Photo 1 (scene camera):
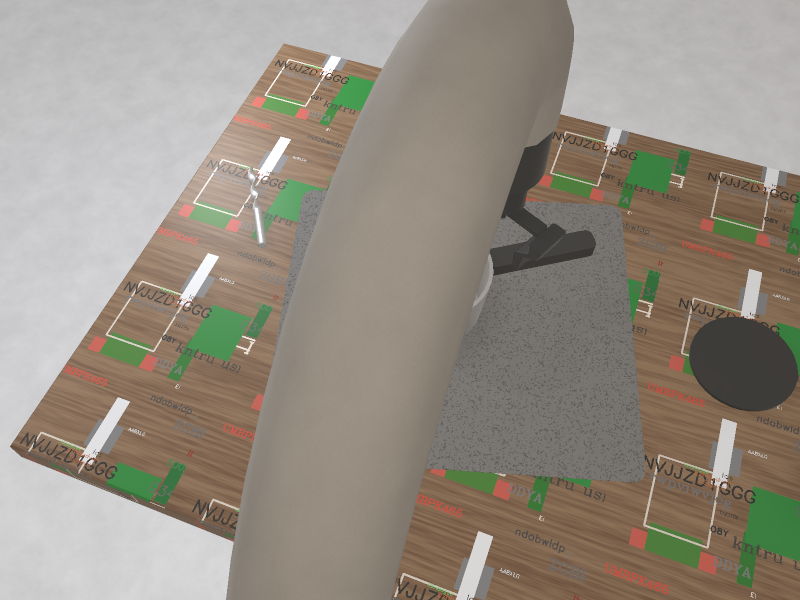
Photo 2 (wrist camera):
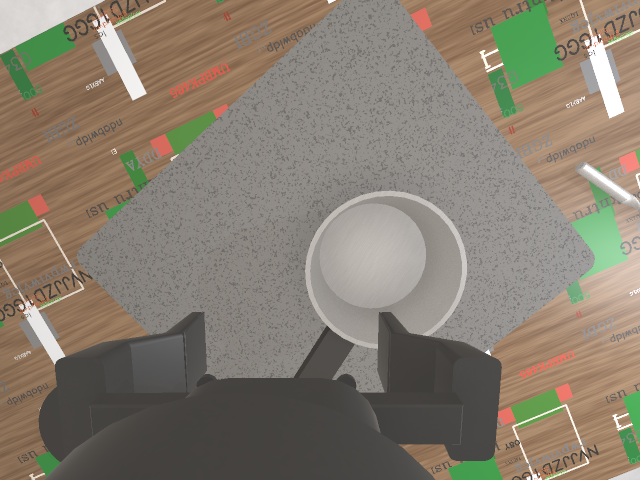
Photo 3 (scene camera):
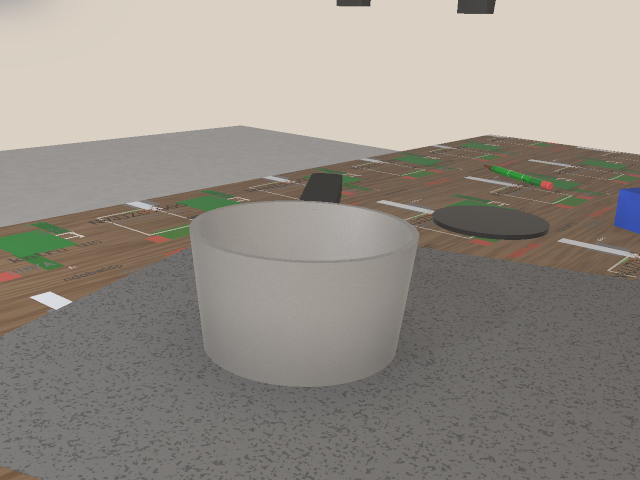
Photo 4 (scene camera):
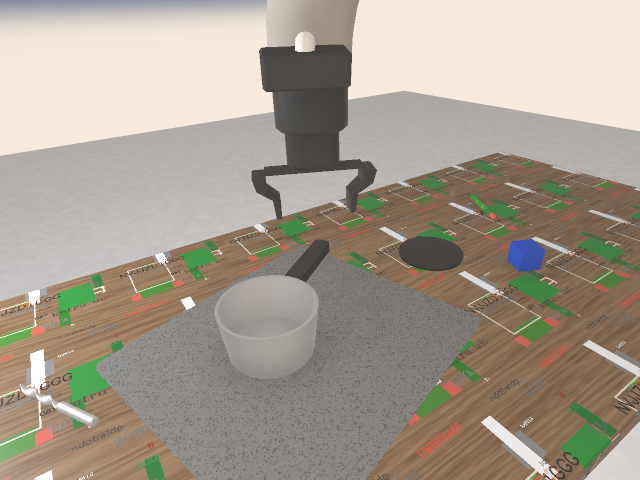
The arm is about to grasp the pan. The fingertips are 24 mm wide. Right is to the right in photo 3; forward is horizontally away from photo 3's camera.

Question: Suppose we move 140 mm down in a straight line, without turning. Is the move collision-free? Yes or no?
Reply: Yes
